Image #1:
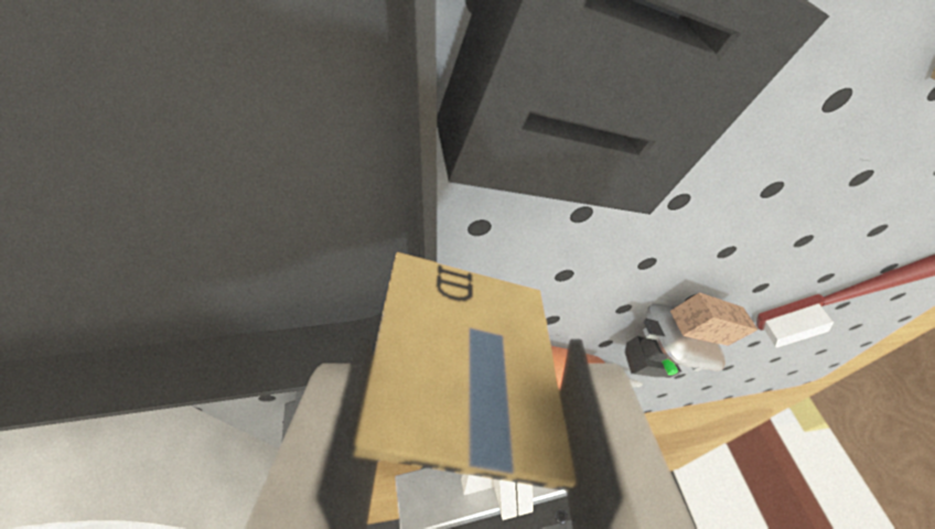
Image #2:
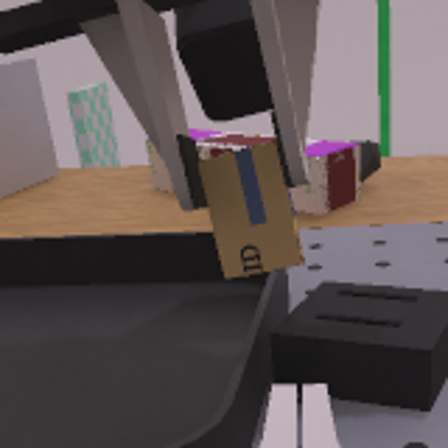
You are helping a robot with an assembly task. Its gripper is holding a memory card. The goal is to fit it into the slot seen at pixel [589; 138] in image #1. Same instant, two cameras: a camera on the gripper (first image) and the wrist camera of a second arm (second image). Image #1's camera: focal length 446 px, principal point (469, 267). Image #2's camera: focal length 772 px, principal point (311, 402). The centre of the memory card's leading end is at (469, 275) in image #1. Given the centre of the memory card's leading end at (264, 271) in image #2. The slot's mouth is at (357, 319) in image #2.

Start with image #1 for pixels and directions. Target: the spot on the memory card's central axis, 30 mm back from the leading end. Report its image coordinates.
(468, 452)

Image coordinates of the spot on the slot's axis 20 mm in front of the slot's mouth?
(633, 220)

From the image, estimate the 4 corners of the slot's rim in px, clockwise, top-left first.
(530, 115), (650, 143), (640, 157), (522, 131)

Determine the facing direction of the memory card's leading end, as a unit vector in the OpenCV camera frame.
[0.00, -0.62, 0.78]

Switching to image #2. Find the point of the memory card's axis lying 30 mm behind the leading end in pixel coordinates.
(238, 158)

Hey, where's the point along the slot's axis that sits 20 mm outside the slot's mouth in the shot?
(354, 253)

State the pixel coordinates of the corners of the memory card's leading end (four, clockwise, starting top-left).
(225, 279), (228, 278), (305, 263), (302, 264)

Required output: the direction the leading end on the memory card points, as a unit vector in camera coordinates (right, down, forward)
[0.21, 0.95, 0.23]

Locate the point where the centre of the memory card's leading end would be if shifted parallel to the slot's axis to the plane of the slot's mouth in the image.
(270, 336)

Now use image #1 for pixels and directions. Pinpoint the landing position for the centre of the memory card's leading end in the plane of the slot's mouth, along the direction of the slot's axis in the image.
(451, 193)

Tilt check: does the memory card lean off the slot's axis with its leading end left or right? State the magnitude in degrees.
right, 4 degrees

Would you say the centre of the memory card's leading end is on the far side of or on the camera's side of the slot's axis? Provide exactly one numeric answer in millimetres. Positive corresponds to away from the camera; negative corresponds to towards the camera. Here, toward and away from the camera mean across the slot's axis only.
0.3

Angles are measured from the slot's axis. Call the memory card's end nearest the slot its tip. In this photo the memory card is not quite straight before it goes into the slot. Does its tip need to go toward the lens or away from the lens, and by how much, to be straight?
Toward the lens, 17°

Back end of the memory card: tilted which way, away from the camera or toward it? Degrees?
Toward the camera, 17°

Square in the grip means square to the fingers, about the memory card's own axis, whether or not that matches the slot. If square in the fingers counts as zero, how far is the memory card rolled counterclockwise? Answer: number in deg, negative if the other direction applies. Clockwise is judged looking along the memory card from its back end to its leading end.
-19
